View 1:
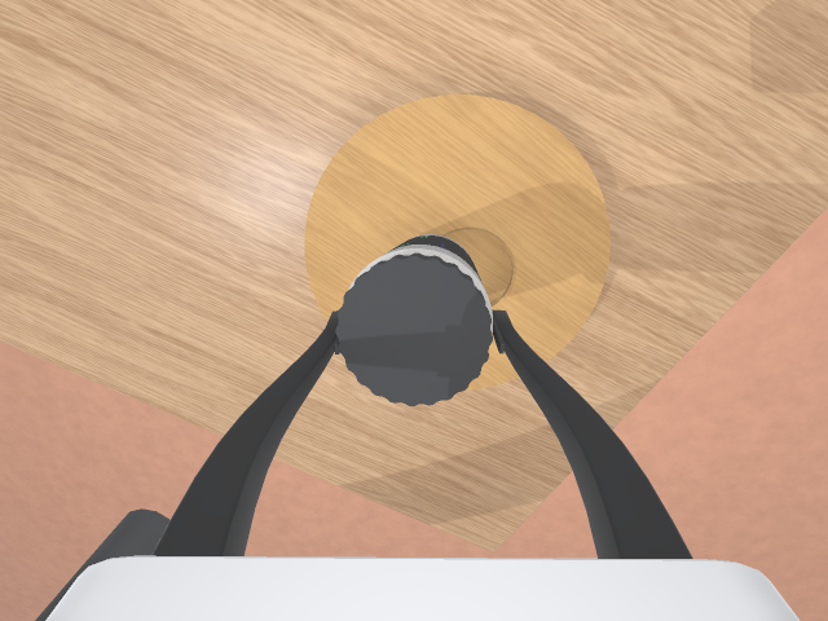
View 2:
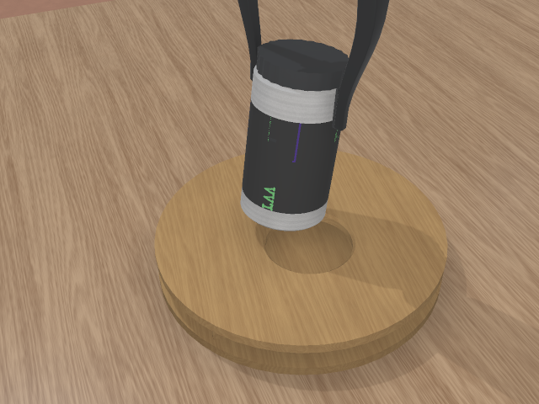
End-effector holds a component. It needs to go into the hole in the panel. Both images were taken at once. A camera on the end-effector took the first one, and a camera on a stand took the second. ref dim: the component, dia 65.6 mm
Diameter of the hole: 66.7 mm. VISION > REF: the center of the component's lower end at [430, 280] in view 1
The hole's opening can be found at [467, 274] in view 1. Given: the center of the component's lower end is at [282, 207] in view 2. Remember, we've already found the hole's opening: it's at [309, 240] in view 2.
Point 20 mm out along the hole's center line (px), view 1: [468, 283]
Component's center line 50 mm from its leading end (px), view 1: [425, 295]
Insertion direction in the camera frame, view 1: [0.12, -0.41, 0.90]
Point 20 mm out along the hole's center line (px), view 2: [309, 220]
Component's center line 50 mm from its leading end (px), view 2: [291, 150]
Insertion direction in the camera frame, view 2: [0.02, 0.77, 0.63]
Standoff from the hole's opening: 17.8 mm
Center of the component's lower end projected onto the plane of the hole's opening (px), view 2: [282, 225]
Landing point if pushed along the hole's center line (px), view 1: [432, 272]
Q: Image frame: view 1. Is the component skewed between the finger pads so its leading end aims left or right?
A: Right
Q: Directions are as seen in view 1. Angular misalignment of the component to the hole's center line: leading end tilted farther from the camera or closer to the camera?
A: Farther
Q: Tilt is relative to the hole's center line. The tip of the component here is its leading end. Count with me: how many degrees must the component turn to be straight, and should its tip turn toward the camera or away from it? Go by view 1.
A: 10 degrees, toward the camera.
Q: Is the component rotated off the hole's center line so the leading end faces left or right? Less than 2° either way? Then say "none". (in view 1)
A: none
